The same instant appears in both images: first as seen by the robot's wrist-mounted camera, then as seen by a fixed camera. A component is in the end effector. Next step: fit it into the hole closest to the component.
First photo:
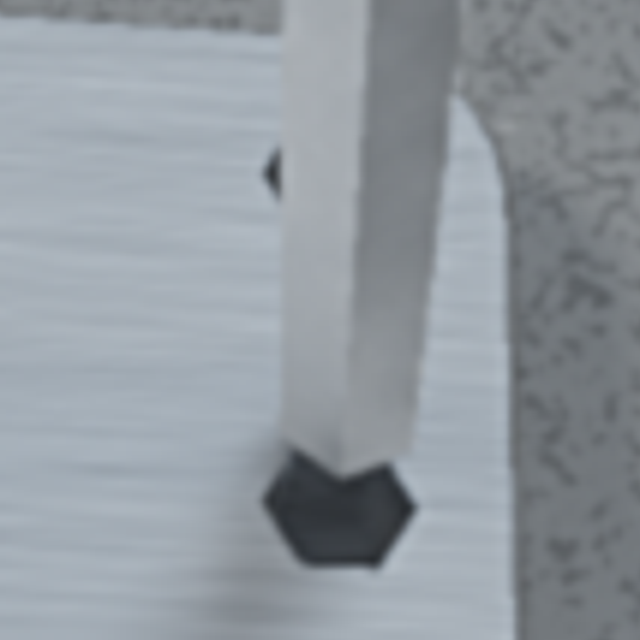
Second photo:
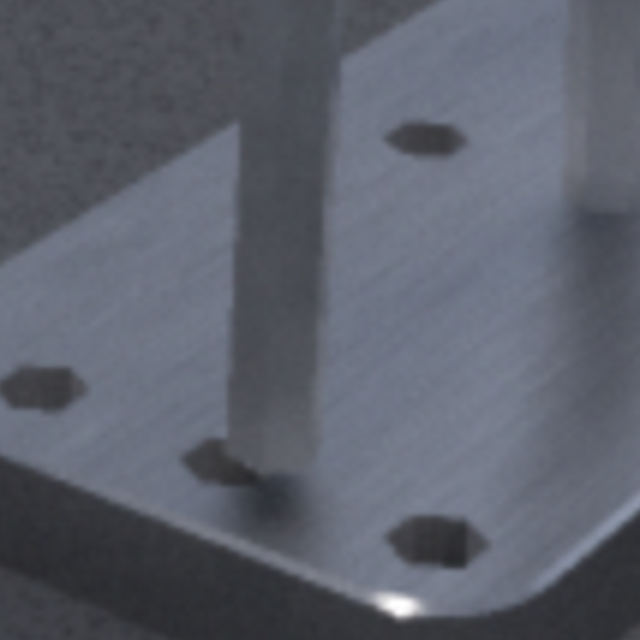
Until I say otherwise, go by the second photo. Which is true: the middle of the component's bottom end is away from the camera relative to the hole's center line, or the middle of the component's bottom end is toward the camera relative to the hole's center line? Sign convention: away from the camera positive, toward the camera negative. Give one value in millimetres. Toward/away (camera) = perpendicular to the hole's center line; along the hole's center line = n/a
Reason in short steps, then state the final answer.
The second photo: tip at [273, 456], hole at [231, 461]
The first photo: tip at [351, 411], hole at [339, 504]
Let g be the gap along the axis, d the offset away from the second photo's camera, and s the offset to the right in the second photo
s ≈ 3.8 mm
In the second photo it looks 0.5 mm out along the axis: 0.86 g + 0.51 d = 0.5
In the first photo it looks 5.3 mm out along the axis: 0.44 g - 0.71 d + 0.55 s = 5.3
Solving: g = 2.4 mm, d = -3.0 mm
=> -3.0
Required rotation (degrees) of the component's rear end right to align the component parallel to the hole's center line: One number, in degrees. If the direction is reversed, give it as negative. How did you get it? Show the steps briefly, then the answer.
Tip at [273, 456]
30 mm back along its center line: [288, 142]
If it were straight, that would be at [271, 155]
The difference has a component of 16.9 px right
At about 11.57 px/mm, that's 16.9 / 11.57 = 1.5 mm
Its rear end leans asin(1.5 / 30) = 3° that way, so its tip points left
=> -3
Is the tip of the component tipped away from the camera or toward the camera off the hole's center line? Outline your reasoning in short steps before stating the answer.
Tip at [273, 456]
30 mm back along its center line: [288, 142]
If it were straight, that would be at [271, 155]
The difference has a component of 16.2 px away from the camera
At about 5.05 px/mm, that's 16.2 / 5.05 = 3.2 mm
Its rear end leans asin(3.2 / 30) = 6° that way, so its tip points toward the camera
=> toward
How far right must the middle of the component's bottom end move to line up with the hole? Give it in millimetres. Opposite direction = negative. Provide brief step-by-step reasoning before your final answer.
Tip at [273, 456], hole at [231, 461]
Gap along the axis ≈ 2.4 mm
Pushed straight in, it lands at [273, 480]
Its miss has a component of 42.1 px right
Scale that way ≈ 11.21 px/mm
Offset = 42.1 / 11.21 = 3.8 mm
=> -3.8
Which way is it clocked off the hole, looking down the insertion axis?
Counterclockwise
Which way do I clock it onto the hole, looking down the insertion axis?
Clockwise
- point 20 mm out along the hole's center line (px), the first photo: [393, 343]
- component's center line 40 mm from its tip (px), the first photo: [375, 24]
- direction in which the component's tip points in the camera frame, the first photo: [0.00, 0.27, 0.96]
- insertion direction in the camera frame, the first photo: [-0.12, 0.28, 0.95]
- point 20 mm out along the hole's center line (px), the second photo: [229, 265]
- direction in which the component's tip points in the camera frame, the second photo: [-0.01, 0.98, 0.21]
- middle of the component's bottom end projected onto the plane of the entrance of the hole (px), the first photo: [345, 430]
